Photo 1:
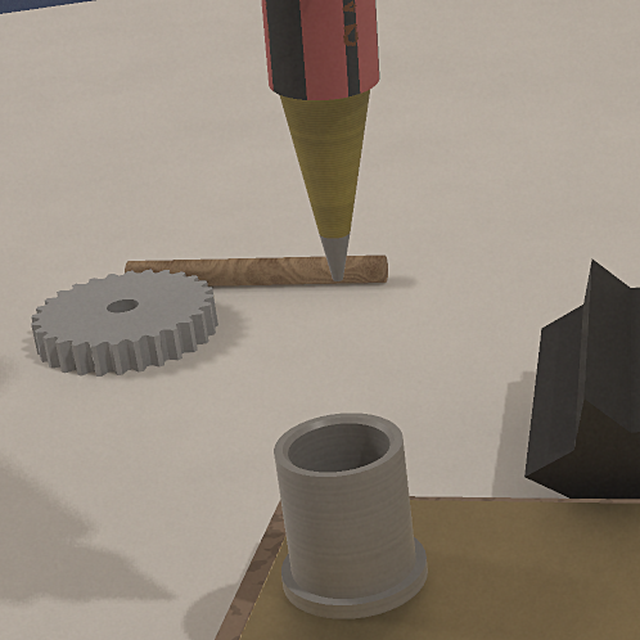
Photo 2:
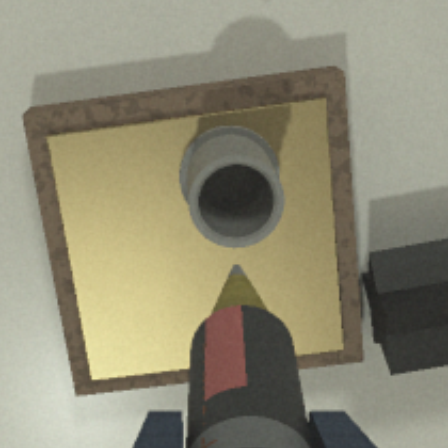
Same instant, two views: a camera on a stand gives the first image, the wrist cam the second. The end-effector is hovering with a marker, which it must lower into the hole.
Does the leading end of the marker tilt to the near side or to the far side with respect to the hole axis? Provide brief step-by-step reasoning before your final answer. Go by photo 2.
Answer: Leading end at [236, 267]
50 mm back along its center line: [244, 395]
If it were straight, that would be at [259, 375]
The difference has a component of 15.9 px to the far side
At about 5.64 px/mm, that's 15.9 / 5.64 = 2.8 mm
Its back end leans asin(2.8 / 50) = 3° that way, so its leading end points to the near side
So: near side

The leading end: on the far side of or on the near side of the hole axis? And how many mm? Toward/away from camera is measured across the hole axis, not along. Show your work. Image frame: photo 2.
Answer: Photo 2: leading end at [236, 267], hole at [236, 202]
Photo 1: leading end at [337, 279], hole at [338, 443]
Let g be the gap along the axis, d the offset away from photo 2's camera, and s the offset to the right in photo 2
s ≈ -3.5 mm
In photo 2 it looks 13.4 mm out along the axis: 0.28 g + 0.96 d + 0.03 s = 13.4
In photo 1 it looks 28.3 mm out along the axis: 0.88 g - 0.08 d + 0.47 s = 28.3
Solving: g = 34.4 mm, d = 4.0 mm
So: 4.0 mm to the far side

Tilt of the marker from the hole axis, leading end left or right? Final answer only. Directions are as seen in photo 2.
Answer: right

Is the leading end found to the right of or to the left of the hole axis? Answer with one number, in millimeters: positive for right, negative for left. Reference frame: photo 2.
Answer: -3.5
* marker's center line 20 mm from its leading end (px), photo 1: [330, 172]
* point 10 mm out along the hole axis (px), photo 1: [332, 395]
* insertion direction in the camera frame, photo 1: [0.10, 0.89, 0.45]
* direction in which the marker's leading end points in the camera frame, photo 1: [0.04, 0.86, 0.50]
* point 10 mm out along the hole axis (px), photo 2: [239, 213]
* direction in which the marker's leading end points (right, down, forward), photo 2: [0.05, -0.39, 0.92]
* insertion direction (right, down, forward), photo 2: [0.00, -0.33, 0.94]
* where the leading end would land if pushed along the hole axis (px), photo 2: [226, 221]
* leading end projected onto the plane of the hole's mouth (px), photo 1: [359, 452]
